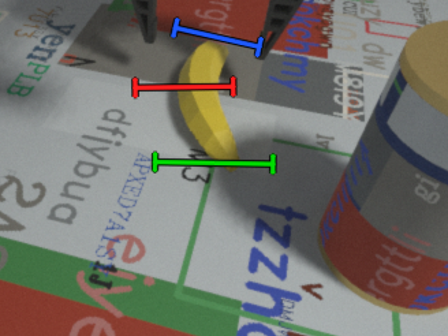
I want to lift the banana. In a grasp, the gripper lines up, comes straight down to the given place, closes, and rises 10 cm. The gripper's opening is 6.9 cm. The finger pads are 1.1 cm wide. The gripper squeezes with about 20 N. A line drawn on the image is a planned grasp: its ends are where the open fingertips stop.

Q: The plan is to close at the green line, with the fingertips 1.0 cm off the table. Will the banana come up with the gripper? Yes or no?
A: No
